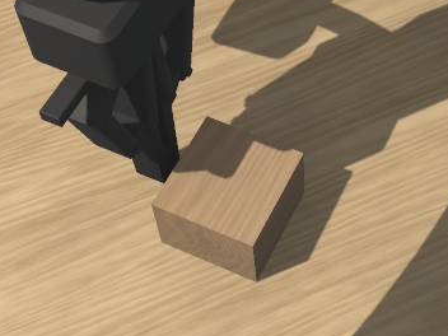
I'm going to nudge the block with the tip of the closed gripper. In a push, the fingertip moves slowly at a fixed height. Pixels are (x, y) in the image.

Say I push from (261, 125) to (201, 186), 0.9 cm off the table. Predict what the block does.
It slides, and turns counterclockwise by about 30° (seen from above).
